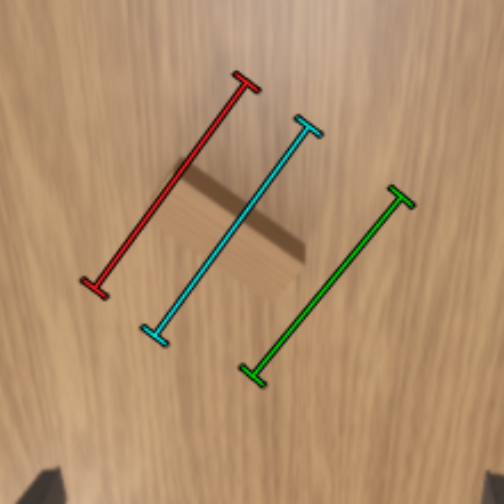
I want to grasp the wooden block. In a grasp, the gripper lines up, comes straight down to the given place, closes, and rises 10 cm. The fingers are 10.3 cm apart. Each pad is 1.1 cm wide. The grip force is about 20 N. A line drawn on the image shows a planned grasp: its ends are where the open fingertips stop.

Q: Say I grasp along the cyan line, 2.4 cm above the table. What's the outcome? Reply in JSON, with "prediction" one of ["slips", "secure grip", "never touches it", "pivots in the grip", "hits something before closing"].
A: {"prediction": "never touches it"}
